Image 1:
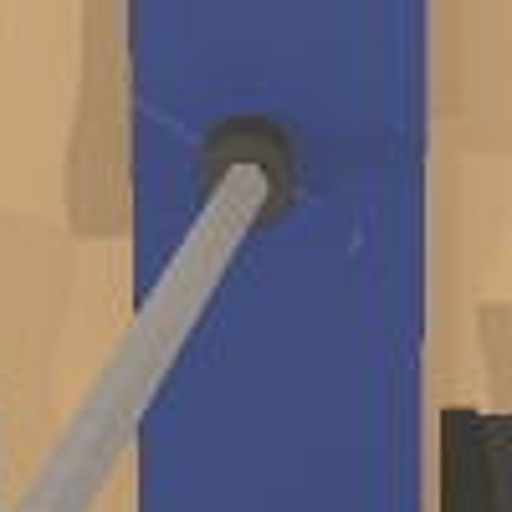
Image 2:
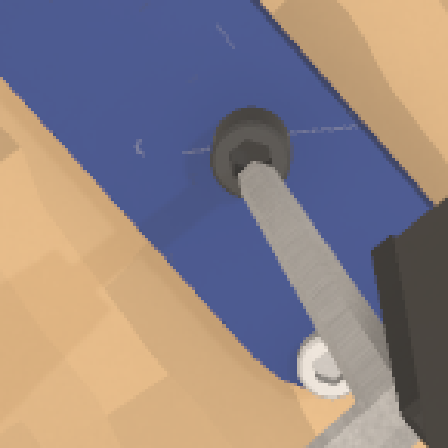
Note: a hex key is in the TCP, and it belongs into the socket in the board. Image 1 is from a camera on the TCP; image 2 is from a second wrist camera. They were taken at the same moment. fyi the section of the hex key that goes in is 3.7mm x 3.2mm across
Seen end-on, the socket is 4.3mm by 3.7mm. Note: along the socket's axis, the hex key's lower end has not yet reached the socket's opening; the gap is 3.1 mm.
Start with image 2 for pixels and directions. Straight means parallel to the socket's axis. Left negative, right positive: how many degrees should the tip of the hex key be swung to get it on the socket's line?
7.5°
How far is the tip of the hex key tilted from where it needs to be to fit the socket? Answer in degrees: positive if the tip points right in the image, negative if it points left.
-7.5°
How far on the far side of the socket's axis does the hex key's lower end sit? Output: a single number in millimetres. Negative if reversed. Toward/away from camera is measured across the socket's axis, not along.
0.8
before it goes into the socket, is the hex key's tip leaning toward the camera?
no
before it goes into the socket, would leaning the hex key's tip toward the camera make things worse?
no
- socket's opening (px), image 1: (246, 184)
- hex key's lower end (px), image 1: (245, 184)
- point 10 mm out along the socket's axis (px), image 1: (243, 231)
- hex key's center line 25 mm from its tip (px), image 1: (170, 311)
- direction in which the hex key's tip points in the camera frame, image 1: [0.16, -0.24, 0.96]
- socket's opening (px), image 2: (250, 161)
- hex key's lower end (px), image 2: (257, 180)
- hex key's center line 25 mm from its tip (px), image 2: (297, 245)
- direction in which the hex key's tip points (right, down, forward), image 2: [-0.12, -0.11, 0.99]
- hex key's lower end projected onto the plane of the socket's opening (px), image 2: (257, 170)
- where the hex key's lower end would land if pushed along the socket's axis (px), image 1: (246, 170)
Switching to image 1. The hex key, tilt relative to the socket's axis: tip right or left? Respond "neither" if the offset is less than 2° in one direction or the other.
right
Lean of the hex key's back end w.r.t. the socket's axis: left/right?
left
